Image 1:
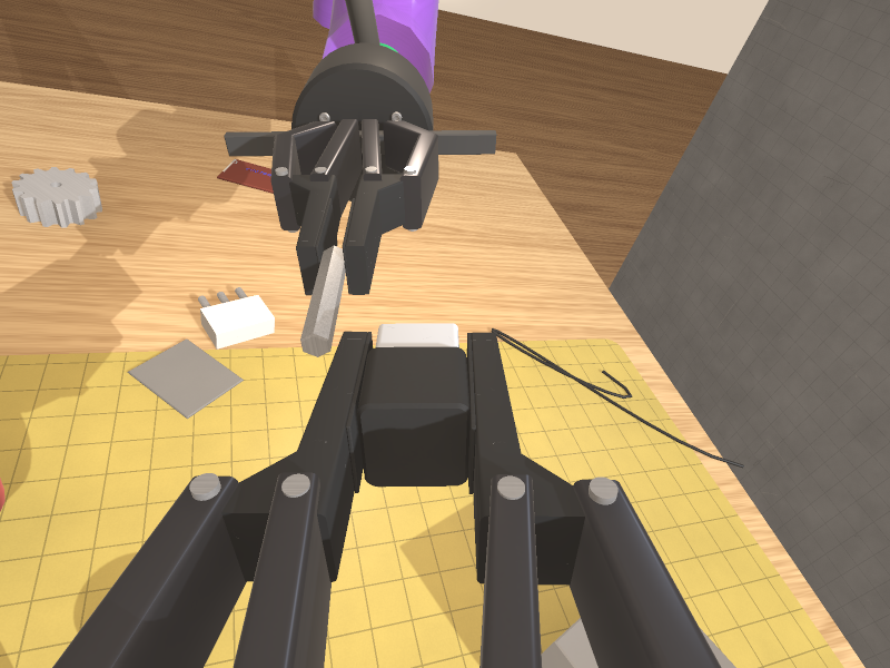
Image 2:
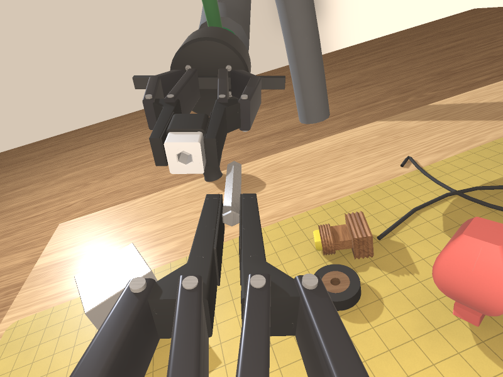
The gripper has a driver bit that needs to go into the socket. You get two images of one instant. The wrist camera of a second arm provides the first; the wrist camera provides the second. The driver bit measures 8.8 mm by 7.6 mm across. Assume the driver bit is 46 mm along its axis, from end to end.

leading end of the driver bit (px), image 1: (315, 346)
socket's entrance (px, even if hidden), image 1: (419, 358)
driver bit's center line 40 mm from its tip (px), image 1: (333, 265)
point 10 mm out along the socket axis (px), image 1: (420, 336)
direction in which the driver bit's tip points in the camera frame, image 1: [0.03, 0.65, -0.76]
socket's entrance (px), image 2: (184, 158)
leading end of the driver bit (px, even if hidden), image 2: (234, 167)
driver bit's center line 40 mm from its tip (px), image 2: (231, 210)
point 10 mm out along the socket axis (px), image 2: (181, 168)
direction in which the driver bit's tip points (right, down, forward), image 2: [-0.02, -0.54, 0.84]
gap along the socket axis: 7 mm
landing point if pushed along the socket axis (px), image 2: (235, 160)
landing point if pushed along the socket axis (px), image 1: (310, 362)

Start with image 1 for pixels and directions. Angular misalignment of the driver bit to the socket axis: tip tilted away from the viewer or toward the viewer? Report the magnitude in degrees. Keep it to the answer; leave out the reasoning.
away, 6 deg

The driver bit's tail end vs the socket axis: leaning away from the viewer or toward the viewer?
toward

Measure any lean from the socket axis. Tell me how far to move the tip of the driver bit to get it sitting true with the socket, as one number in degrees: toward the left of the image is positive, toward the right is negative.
2°

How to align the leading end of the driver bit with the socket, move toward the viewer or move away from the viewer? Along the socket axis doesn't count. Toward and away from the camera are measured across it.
toward

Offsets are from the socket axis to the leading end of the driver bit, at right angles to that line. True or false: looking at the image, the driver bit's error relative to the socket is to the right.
False

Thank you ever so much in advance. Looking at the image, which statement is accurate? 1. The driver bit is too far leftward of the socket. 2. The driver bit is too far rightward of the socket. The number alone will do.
1

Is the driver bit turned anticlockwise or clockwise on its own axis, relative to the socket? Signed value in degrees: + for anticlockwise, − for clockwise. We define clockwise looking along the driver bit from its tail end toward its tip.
0
